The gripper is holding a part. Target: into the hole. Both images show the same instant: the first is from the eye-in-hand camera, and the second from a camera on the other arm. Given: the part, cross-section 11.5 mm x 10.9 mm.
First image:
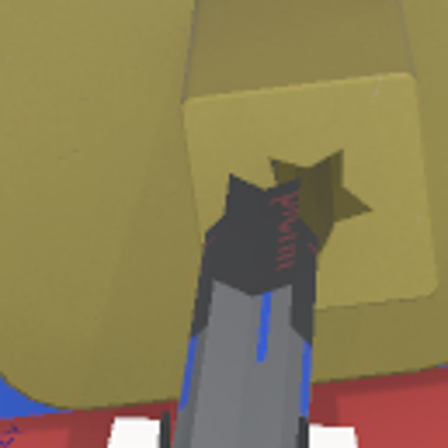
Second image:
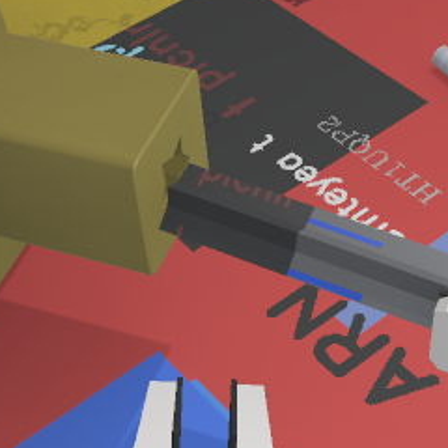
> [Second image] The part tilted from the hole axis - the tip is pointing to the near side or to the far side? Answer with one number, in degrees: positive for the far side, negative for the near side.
-2

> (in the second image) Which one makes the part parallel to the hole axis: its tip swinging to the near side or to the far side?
Far side

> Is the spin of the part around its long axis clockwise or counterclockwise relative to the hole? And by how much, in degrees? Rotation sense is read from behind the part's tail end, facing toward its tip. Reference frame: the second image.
10° clockwise

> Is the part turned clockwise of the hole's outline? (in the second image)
Yes.

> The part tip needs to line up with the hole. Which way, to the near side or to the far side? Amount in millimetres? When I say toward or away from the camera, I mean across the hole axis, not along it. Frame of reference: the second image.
3.1 mm to the far side

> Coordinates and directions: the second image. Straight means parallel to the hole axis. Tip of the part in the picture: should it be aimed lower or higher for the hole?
lower

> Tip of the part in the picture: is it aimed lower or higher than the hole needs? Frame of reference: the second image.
higher

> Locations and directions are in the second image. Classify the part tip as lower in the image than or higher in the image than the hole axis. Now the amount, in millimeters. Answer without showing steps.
4.0 mm lower

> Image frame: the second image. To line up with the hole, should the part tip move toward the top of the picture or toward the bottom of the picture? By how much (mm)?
4.0 mm up

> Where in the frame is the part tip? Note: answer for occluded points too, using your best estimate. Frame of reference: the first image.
[263, 218]

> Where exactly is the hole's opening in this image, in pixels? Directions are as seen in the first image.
[311, 201]

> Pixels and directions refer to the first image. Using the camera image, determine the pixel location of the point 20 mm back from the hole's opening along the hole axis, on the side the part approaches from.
[315, 281]

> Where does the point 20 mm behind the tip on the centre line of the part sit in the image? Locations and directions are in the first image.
[252, 321]

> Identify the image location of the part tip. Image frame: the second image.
[176, 199]

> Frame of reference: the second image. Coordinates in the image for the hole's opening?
[175, 173]

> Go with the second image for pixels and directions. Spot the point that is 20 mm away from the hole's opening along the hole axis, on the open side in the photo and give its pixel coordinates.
[295, 200]

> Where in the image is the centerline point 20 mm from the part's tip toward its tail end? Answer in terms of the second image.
[295, 242]

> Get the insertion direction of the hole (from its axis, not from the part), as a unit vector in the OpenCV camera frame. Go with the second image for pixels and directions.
[-0.93, -0.21, 0.30]

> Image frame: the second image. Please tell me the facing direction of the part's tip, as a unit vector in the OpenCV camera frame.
[-0.91, -0.31, 0.27]

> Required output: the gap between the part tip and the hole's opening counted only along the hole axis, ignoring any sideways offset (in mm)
2.2

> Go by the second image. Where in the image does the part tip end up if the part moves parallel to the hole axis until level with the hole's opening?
[162, 196]

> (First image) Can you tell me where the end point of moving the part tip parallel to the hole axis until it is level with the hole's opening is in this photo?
[263, 210]
